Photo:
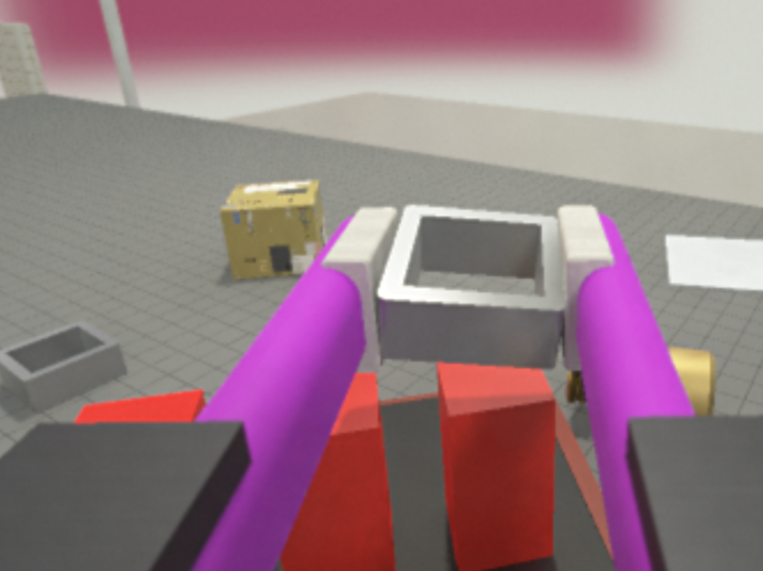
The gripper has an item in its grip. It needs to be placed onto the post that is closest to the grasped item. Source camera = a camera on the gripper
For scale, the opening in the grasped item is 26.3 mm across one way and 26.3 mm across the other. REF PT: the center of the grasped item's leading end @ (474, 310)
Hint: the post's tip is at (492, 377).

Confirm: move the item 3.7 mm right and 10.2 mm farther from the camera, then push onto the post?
Not yet. Swing the item's top 5° left and 11° farther from the camera, pivoting on its bottom. Turn it 14° counterclockwise, as seen from its top. Then make that move, and guide it straight on.
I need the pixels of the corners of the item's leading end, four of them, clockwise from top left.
(406, 260), (549, 271), (556, 371), (379, 360)
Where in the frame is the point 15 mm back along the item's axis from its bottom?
(478, 252)
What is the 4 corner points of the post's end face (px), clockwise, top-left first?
(435, 357), (529, 344), (555, 399), (449, 416)
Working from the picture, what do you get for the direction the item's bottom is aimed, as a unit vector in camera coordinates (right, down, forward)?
[-0.10, 0.84, 0.54]
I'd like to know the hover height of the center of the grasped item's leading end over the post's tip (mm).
24.0 mm
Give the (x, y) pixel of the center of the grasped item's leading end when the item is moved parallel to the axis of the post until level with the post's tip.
(477, 403)
